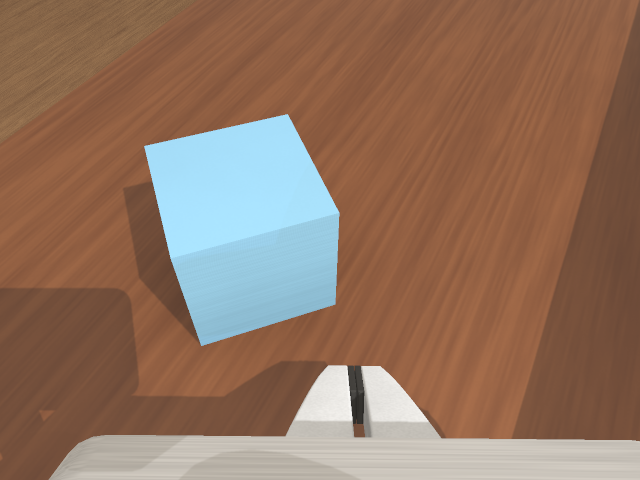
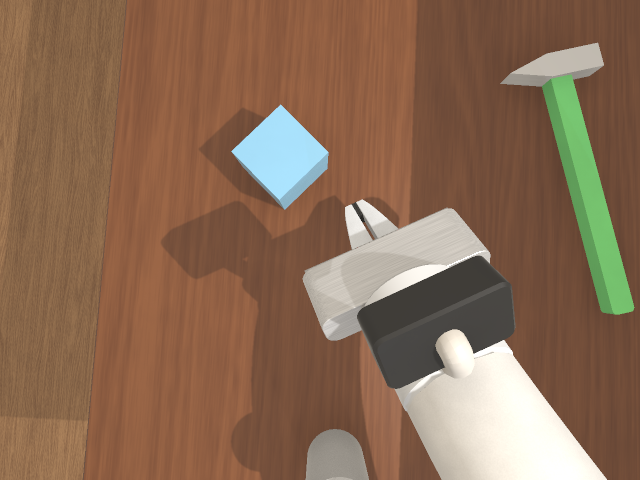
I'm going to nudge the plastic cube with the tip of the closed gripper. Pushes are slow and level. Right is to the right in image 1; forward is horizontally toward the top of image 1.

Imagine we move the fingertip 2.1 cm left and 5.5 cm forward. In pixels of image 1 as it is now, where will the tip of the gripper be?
(291, 243)

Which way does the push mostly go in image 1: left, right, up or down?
up

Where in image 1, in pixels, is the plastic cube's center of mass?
(244, 229)

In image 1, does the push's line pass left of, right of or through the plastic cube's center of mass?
Right of it

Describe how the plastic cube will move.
It slides, and turns counterclockwise by about 10° (seen from above).

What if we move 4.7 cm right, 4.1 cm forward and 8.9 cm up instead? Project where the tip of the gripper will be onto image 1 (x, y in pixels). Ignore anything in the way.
(567, 50)

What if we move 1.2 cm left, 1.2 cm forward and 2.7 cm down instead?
(315, 381)
